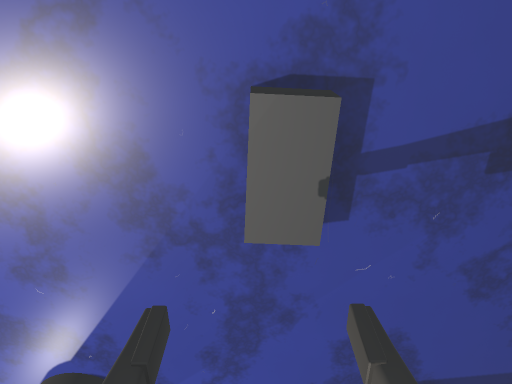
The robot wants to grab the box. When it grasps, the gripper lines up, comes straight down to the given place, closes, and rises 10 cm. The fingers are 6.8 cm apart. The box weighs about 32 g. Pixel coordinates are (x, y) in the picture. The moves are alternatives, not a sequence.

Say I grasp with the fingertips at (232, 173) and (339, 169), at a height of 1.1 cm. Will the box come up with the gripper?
Yes.

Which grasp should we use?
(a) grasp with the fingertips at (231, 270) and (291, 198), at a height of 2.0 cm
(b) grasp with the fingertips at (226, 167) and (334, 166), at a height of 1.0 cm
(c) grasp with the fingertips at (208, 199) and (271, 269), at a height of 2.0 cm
(b)

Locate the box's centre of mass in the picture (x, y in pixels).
(286, 168)

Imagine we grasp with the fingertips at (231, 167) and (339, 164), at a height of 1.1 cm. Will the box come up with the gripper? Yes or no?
Yes

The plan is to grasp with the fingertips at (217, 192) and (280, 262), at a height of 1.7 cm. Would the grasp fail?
Yes.

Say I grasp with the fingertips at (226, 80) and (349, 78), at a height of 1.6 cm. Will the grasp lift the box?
No.
